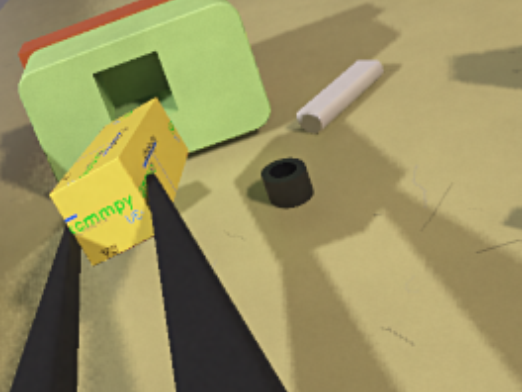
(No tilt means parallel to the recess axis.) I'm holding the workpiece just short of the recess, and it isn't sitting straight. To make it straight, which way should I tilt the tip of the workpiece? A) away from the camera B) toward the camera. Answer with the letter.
B
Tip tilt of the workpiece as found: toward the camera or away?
As found, the tip is tilted 8° away from the camera.
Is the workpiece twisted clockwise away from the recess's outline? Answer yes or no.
No
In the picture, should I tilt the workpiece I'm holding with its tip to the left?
Yes
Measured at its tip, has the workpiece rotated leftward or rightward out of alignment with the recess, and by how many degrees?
Rightward, 12°
